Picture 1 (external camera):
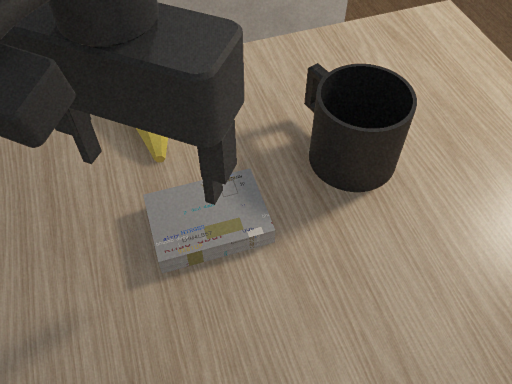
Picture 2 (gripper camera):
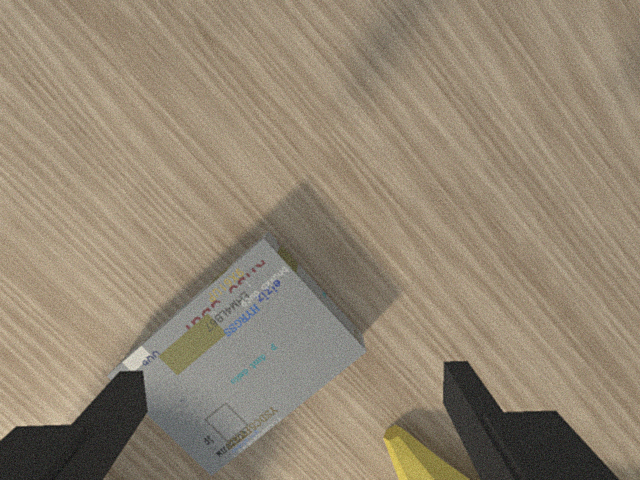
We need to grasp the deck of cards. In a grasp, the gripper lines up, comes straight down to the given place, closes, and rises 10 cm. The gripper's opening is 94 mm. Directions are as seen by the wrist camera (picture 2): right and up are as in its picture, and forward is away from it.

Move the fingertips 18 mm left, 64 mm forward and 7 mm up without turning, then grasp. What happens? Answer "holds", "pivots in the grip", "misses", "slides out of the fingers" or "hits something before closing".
hits something before closing
